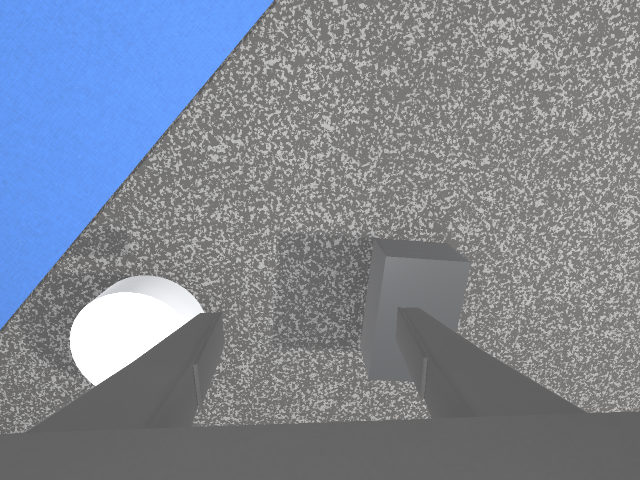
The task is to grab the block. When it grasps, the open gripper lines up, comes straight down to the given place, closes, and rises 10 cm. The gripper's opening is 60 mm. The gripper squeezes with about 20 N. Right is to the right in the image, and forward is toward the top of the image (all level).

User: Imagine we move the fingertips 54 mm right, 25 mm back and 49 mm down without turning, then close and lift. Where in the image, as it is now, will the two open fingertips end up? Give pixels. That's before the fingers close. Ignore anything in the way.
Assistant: [357, 321] and [476, 318]

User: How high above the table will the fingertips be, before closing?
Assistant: 26 mm

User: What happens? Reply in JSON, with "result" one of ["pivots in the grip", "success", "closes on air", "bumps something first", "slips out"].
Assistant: {"result": "success"}

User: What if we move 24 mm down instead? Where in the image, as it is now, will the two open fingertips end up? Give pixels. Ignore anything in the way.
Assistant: [236, 298] and [382, 294]

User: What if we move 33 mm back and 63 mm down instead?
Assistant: [253, 322] and [365, 319]
